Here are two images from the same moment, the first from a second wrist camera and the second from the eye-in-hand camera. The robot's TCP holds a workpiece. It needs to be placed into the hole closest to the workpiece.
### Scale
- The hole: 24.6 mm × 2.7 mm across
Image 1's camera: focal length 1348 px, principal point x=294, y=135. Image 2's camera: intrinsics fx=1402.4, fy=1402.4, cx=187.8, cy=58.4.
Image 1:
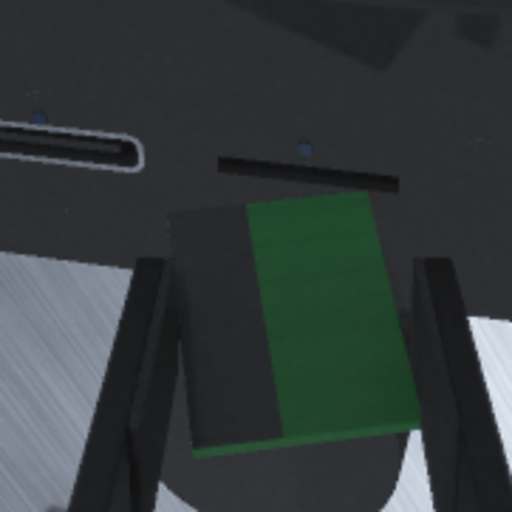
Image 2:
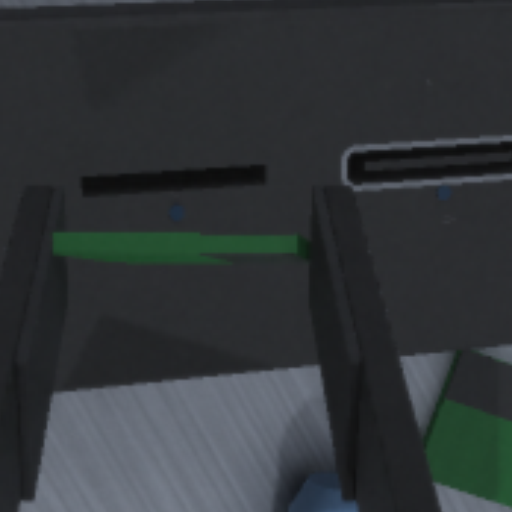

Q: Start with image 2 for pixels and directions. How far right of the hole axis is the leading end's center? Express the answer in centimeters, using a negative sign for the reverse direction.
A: 0.09
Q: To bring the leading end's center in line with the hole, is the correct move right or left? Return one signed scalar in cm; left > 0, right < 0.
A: 0.09
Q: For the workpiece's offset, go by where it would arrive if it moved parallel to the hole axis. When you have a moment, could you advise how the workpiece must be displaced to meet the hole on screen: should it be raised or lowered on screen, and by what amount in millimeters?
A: Raised, 6.3 mm
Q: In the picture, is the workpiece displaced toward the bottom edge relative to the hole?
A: Yes
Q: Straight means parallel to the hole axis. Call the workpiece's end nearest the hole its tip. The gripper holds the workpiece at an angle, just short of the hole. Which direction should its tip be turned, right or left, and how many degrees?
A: Left, 22 degrees
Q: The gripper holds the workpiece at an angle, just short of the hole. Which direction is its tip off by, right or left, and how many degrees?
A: Right, 22 degrees
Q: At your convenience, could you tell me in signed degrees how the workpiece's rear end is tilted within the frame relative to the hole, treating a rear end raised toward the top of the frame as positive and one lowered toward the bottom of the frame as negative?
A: +14°
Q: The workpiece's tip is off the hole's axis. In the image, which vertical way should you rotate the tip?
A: Up
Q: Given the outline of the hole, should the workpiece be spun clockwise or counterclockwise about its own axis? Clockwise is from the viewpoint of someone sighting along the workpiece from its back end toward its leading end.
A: counterclockwise
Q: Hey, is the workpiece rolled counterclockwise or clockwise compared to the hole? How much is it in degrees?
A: 3 degrees clockwise
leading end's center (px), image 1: x=267, y=206
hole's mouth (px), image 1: x=306, y=174
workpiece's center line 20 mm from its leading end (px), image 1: x=291, y=344
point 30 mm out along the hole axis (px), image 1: x=244, y=319
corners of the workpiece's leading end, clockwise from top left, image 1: x=166, y=211, x=366, y=190, x=365, y=201, x=167, y=222
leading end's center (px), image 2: x=215, y=254
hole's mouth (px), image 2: x=175, y=180
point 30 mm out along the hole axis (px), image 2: x=240, y=222
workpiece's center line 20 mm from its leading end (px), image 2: x=190, y=248
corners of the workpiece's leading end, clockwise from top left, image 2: x=116, y=244, x=317, y=246, x=317, y=264, x=115, y=262
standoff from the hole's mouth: 1.66 cm
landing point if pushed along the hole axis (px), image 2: x=181, y=228
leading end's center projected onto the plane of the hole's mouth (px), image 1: x=300, y=133
